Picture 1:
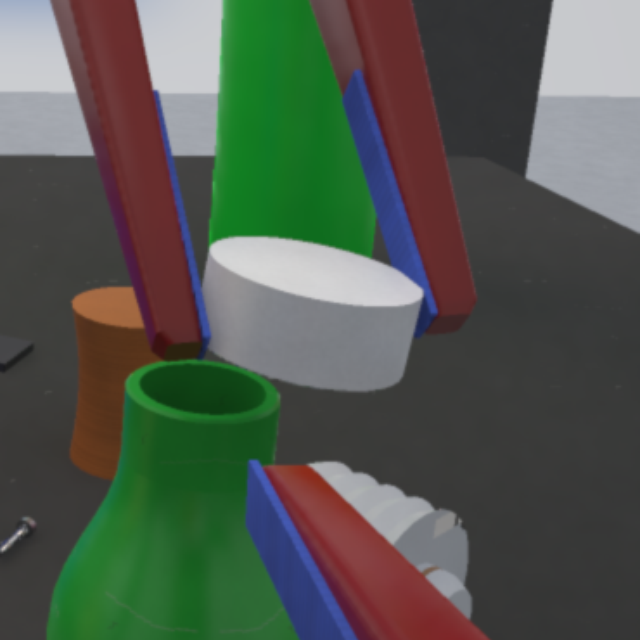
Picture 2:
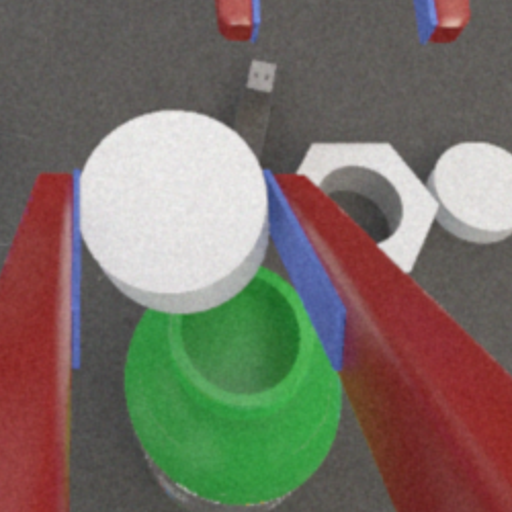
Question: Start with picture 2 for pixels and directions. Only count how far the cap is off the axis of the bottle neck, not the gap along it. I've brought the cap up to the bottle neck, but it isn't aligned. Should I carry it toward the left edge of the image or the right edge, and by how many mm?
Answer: The right edge, 10.4 mm
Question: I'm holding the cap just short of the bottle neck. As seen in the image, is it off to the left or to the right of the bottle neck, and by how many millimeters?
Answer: To the left, 10.4 mm
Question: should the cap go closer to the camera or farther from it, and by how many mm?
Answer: closer to the camera, 12.6 mm
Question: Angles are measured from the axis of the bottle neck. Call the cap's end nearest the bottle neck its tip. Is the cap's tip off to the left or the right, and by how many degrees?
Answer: The right, 6°
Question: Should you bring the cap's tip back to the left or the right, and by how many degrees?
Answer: The left, 6°
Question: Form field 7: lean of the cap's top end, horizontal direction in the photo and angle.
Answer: Left, 6°
